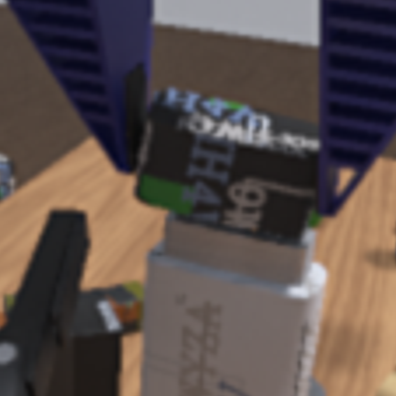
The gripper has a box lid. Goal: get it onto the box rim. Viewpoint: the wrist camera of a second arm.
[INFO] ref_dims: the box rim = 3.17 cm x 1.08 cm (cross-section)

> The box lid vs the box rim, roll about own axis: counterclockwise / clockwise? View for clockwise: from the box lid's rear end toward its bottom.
Counterclockwise

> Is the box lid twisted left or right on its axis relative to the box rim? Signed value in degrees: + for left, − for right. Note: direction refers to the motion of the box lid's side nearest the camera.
-15.4

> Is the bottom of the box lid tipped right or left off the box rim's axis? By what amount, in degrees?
7.2 deg left

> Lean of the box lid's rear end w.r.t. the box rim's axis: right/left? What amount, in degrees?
7.2 deg right

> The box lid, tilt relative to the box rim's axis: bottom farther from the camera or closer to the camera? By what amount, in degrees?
9.7 deg farther

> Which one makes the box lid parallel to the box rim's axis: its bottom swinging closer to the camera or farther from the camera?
Closer

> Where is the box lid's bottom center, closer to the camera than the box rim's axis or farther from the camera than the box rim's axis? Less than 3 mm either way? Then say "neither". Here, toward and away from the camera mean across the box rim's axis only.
neither

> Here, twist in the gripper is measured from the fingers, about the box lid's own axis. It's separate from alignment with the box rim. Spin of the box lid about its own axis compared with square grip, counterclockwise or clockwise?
Counterclockwise

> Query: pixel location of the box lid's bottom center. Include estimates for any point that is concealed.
x=221, y=202

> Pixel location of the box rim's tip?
x=240, y=225

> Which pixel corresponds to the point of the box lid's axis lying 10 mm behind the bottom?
x=231, y=162

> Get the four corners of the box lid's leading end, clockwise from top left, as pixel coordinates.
x=143, y=164, x=306, y=202, x=305, y=242, x=129, y=202

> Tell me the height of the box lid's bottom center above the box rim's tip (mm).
4.2

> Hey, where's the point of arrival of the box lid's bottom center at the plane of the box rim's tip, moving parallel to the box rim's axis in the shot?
x=219, y=220

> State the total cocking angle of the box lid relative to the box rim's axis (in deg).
12.1
